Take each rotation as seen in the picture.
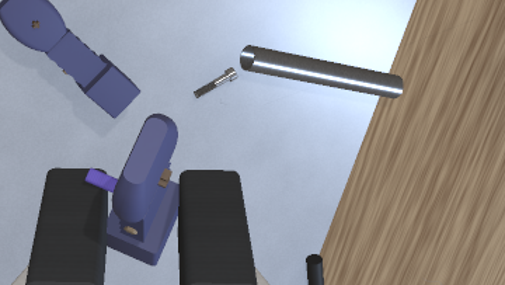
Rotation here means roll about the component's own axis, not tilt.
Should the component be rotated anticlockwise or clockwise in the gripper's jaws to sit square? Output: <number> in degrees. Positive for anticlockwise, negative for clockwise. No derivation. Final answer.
23
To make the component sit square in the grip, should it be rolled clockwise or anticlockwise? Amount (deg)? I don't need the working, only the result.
Anticlockwise, 23 degrees
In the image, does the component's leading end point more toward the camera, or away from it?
Away
